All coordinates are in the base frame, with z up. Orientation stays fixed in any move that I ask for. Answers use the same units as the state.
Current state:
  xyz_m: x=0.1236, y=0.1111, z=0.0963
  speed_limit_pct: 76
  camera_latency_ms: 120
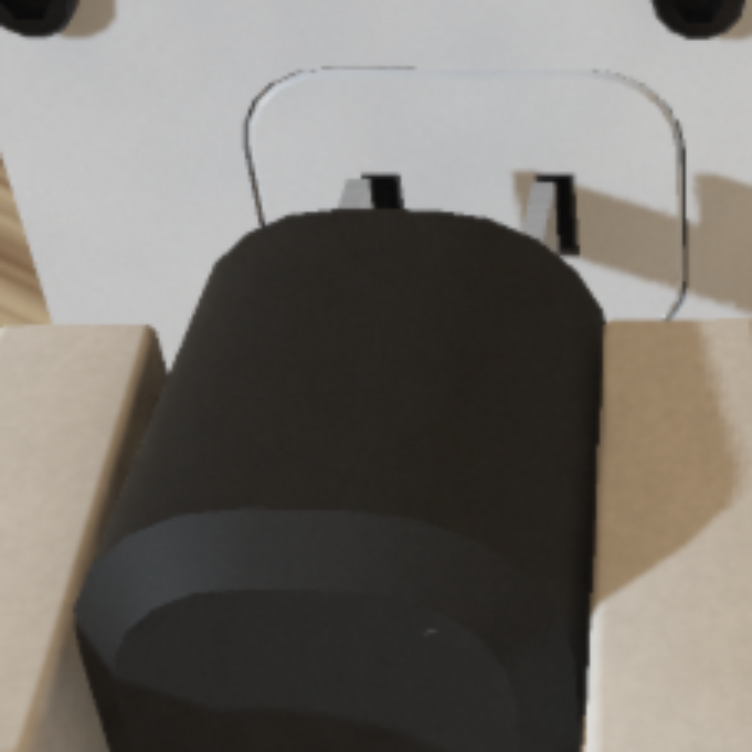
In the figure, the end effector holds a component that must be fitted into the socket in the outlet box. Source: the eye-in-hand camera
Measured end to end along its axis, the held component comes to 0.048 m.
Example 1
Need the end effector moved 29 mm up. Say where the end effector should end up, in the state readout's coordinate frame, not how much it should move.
x=0.1236, y=0.1111, z=0.1253

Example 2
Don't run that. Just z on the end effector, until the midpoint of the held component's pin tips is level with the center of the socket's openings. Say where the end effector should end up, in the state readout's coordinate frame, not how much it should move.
x=0.1236, y=0.1111, z=0.0890

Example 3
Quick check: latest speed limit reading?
76%
